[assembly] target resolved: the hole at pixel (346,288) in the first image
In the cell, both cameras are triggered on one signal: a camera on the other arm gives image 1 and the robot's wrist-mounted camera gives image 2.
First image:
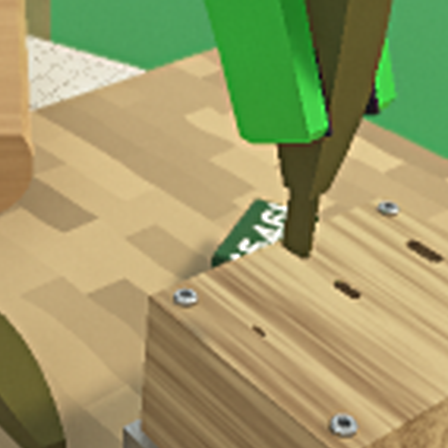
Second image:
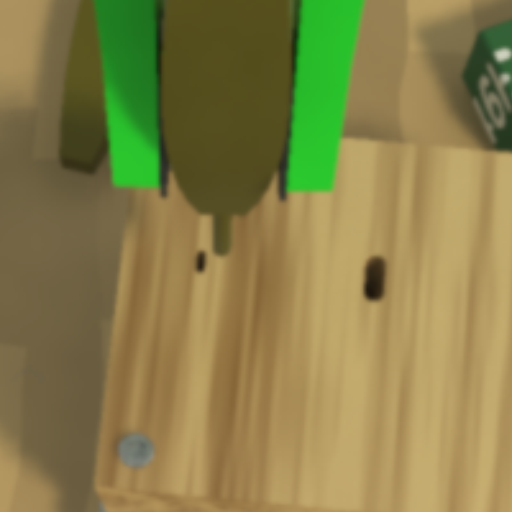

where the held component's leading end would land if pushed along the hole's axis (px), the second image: (220, 285)
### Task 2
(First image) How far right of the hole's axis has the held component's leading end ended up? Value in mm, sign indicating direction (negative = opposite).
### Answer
-11.4
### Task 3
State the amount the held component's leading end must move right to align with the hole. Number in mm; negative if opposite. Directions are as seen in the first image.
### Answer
11.4
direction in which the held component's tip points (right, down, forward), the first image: [-0.06, 0.83, 0.56]
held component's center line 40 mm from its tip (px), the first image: (326, 57)
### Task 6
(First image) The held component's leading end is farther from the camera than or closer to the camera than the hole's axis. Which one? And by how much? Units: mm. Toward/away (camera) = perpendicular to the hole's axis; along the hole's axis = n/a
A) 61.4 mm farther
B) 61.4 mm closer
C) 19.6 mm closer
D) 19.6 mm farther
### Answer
C
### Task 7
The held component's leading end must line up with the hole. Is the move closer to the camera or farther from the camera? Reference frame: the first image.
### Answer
farther
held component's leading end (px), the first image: (295, 250)
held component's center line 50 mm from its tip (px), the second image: (227, 36)
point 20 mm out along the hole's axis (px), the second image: (393, 226)
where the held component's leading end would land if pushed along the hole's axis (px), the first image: (282, 334)
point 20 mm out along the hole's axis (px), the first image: (361, 210)
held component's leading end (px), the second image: (221, 233)
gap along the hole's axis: 20.6 mm
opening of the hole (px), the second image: (374, 277)
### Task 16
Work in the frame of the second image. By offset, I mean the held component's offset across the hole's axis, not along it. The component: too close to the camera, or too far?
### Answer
Too close
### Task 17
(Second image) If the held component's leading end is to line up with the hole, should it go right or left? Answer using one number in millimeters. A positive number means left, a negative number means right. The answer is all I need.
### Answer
-22.0
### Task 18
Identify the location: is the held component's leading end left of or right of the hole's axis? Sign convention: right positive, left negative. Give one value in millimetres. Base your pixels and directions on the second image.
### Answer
-22.0
